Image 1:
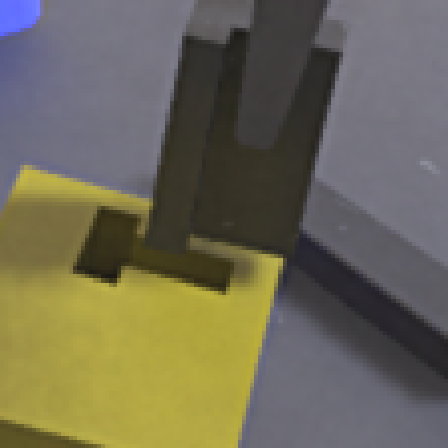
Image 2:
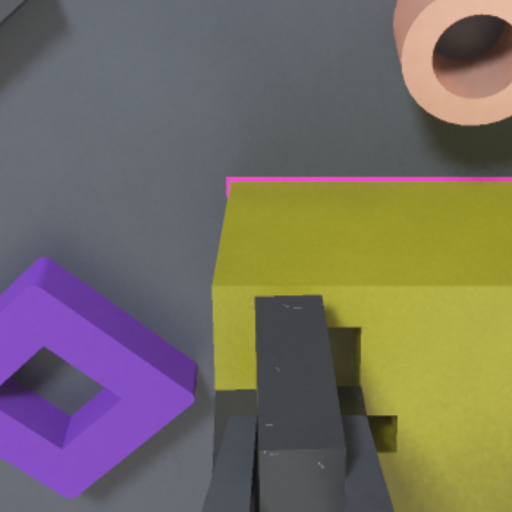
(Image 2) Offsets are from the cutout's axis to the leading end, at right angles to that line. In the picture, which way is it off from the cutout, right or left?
left
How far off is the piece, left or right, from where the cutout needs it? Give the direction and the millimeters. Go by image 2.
5.9 mm left
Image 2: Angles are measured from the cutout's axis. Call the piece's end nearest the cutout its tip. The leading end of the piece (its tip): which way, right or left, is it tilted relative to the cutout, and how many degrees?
Left, 3°
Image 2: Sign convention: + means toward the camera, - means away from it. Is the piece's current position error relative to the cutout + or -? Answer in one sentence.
The error is +.
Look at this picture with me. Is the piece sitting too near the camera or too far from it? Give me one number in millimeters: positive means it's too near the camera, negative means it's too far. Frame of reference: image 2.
+9.2 mm
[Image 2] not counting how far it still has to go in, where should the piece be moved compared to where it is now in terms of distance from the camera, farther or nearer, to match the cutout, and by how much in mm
farther, 9.2 mm
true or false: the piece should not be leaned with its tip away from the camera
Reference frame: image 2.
false
